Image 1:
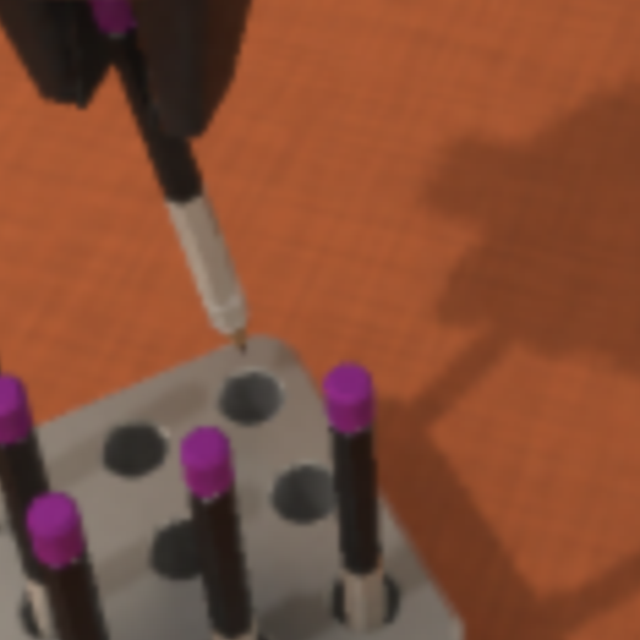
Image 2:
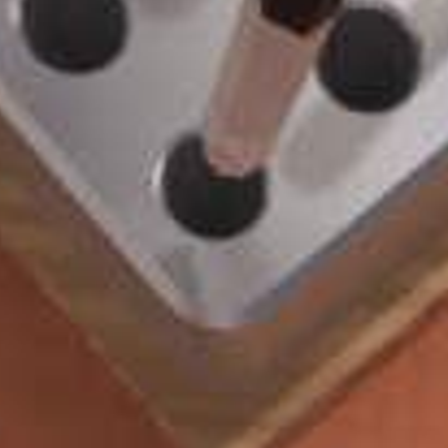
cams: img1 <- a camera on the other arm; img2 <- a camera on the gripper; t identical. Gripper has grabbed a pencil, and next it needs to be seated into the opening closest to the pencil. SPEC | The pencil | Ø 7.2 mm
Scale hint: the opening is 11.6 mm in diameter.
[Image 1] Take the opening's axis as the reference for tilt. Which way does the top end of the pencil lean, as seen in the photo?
Left

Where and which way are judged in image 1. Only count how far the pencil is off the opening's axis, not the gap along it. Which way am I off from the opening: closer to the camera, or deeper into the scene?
Deeper into the scene.

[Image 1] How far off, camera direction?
2.6 mm too far from the camera.

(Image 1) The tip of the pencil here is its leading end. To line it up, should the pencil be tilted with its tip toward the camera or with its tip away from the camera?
Tilt it 4° with its tip away from the camera.
